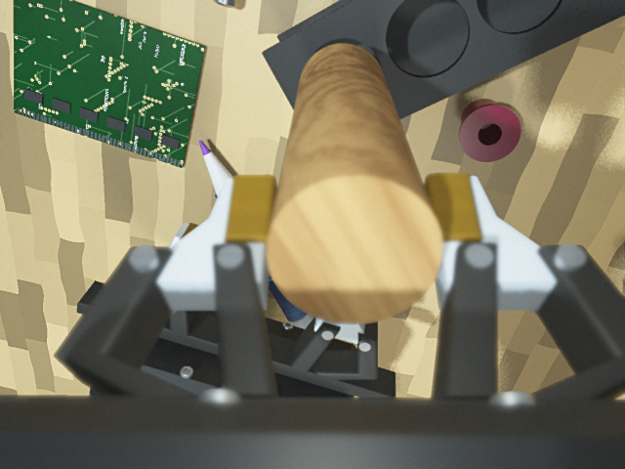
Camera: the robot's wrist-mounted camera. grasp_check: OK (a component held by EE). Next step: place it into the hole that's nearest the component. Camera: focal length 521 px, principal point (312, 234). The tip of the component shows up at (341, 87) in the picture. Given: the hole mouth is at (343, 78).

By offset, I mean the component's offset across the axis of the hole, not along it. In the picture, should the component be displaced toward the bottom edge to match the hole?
Yes

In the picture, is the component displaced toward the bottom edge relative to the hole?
No

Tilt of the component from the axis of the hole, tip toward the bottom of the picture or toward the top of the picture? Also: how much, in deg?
down, 1 degree

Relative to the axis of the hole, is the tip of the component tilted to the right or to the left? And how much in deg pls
left, 5 degrees

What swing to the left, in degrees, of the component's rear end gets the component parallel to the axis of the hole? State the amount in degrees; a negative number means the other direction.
5

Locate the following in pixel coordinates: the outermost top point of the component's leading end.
(343, 43)

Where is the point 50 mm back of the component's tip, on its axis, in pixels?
(345, 138)

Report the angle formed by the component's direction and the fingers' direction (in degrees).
23 degrees

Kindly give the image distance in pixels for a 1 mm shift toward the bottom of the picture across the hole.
2.6

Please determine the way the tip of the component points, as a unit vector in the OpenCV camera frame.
[0.03, -0.50, 0.86]

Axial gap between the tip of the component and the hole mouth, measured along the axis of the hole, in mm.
Hard to tell from nearly end-on: roughly 12 to 34 mm. A side view would settle it.

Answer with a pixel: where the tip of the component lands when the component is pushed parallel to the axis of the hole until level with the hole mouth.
(346, 70)

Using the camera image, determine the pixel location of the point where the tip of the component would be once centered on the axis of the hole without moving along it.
(339, 97)
